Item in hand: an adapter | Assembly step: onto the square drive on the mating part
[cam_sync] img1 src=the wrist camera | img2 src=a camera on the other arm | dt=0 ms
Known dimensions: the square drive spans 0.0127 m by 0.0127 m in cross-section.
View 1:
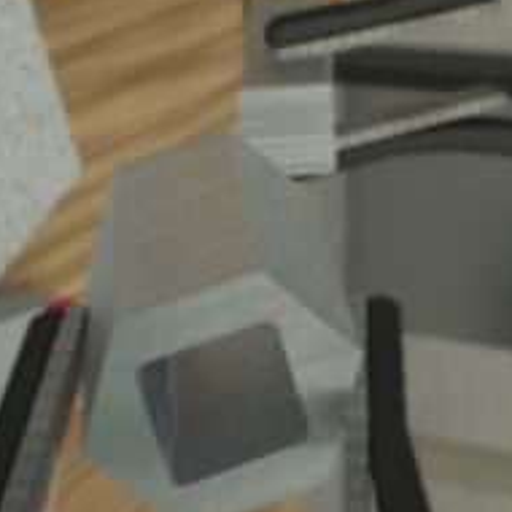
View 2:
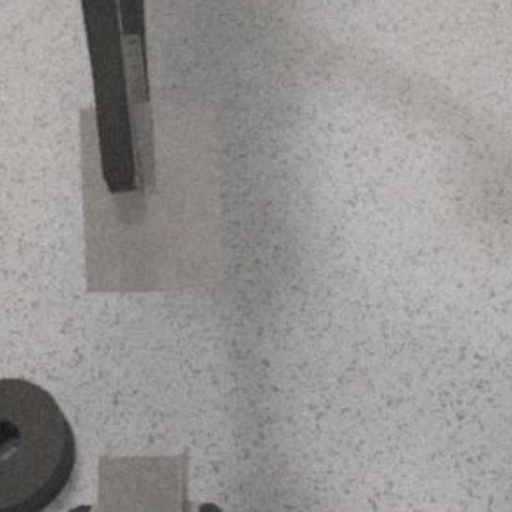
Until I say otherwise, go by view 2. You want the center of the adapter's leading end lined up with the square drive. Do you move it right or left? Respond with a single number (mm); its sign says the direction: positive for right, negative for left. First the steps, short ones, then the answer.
Leading end at (152, 284), square drive at (145, 449)
Gap along the axis ≈ 26.4 mm
Pushed straight on, it lands at (151, 441)
Its miss has a component of 6.3 px right
Scale that way ≈ 6.16 px/mm
Offset = 6.3 / 6.16 = 1.0 mm
So: -1.0
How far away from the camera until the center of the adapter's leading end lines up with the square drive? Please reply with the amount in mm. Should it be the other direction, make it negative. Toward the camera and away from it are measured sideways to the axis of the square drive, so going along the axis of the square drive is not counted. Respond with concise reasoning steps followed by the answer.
View 2: leading end at (152, 284), square drive at (145, 449)
View 1: leading end at (200, 233), square drive at (286, 130)
Let g be the gap along the axis, d the offset away from view 2's camera, and s the offset to the right in view 2
s ≈ 1.0 mm
In view 2 it looks 27.5 mm out along the axis: 0.99 g + 0.14 d = 27.5
In view 1 it looks -9.2 mm across the axis (right is positive): -0.97 d - 0.22 s = -9.2
Solving: g = 26.5 mm, d = 9.3 mm
So: -9.3
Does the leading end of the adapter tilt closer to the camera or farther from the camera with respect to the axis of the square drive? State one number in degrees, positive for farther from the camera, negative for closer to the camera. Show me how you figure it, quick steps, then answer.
If it were straight, the adapter would be seen about 93° from end-on
It's seen about 84° from end-on
Its rear end leans 93 - 84 = 9° closer to the camera, so its leading end points farther from the camera
So: 9
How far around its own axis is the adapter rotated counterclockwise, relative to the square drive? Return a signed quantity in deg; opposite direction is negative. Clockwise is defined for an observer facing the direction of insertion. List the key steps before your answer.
Across its leading end, its midline runs from (86, 289) to (216, 280)
Matched to the square drive, that would run from (87, 287) to (217, 281)
So it's rolled about 13° counterclockwise
So: 13
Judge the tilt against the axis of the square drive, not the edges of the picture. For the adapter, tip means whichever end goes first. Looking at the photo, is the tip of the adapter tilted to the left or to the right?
To the right.
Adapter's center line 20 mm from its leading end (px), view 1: (215, 336)
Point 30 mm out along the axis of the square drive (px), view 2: (146, 259)
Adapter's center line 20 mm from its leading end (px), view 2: (147, 170)
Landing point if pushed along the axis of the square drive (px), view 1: (217, 136)
